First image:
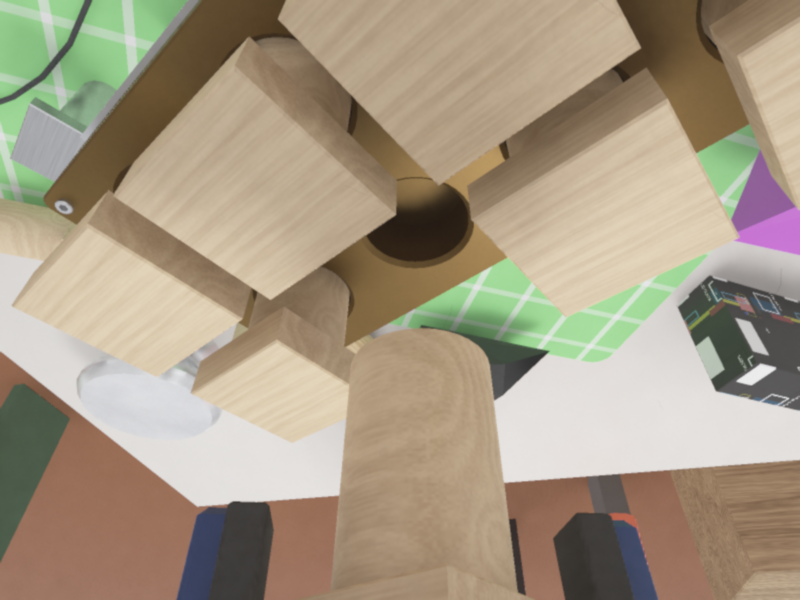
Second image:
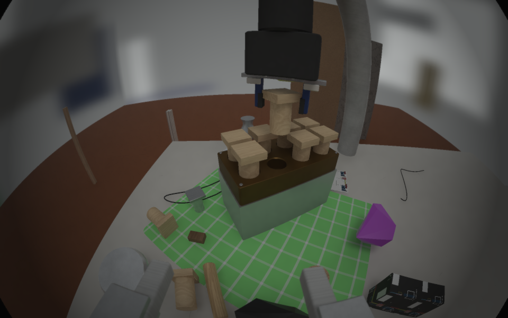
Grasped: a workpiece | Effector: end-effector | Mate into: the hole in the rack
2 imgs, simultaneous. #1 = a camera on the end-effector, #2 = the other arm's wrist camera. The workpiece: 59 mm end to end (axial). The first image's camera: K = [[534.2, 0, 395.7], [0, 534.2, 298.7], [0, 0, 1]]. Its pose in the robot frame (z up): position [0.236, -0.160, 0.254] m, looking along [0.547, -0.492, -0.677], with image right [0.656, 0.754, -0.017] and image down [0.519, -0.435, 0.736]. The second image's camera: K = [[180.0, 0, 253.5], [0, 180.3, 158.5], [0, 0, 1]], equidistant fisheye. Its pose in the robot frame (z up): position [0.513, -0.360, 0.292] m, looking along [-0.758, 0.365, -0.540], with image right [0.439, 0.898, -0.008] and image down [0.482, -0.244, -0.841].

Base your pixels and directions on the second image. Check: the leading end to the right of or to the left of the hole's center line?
Right
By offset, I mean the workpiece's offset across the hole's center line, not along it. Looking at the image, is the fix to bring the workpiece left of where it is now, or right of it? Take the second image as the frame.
The fix is to bring it left.
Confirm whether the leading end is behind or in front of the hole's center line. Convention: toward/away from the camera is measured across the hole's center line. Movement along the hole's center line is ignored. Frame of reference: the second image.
Behind
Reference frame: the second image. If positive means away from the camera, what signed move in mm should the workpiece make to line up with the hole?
-4 mm
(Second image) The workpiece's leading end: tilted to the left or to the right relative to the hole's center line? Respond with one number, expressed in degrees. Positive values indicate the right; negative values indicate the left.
0
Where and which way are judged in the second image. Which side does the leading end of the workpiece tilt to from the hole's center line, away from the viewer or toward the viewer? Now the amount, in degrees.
0°
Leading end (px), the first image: [419, 372]
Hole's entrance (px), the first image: [415, 226]
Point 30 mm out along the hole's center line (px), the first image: [416, 301]
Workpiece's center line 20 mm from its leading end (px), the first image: [421, 457]
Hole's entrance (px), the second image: [276, 163]
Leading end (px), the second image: [279, 130]
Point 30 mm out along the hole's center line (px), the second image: [278, 146]
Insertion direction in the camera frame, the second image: [0.01, 0.84, 0.54]
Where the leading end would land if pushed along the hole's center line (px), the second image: [277, 161]
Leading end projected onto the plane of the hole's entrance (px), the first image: [417, 216]
